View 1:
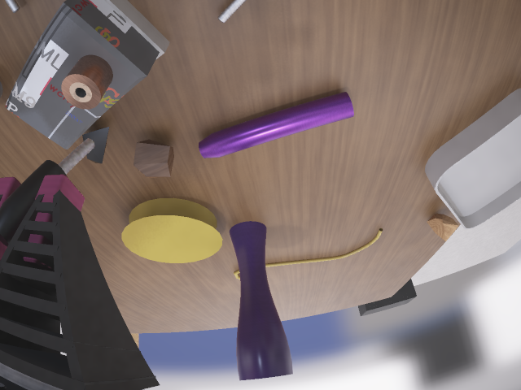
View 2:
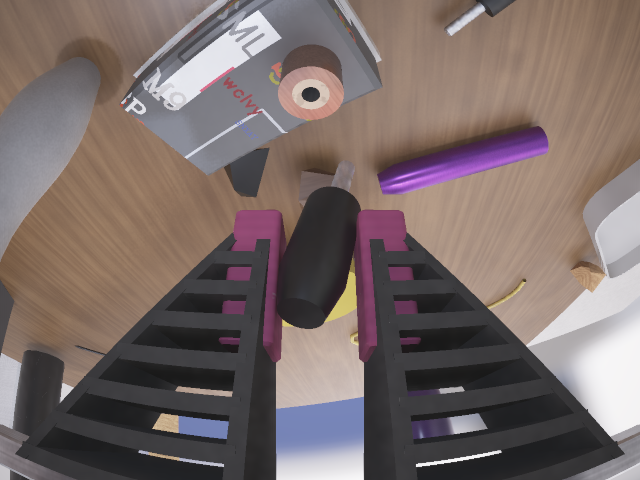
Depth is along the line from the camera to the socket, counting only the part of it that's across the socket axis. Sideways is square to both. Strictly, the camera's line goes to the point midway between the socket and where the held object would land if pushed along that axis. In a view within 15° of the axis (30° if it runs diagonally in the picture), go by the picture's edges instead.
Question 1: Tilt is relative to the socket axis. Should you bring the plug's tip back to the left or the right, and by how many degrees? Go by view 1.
The left, 20°
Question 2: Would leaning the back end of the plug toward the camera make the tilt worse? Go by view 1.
Yes
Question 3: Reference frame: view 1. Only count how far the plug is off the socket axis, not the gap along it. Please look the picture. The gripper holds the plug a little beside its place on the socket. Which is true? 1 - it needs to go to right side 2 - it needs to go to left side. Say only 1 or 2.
2
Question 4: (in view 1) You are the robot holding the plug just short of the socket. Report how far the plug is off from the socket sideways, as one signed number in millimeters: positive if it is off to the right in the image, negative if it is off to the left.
+12 mm
